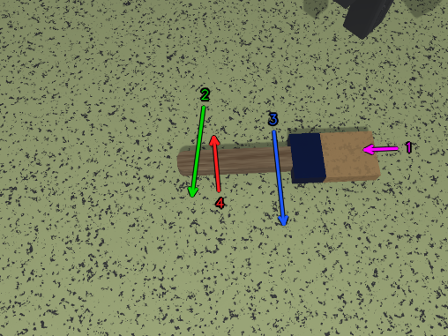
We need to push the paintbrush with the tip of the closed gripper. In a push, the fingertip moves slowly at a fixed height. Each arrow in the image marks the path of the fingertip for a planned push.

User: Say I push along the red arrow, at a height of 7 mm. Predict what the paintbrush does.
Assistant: It slides, and turns clockwise by about 25° (seen from above).
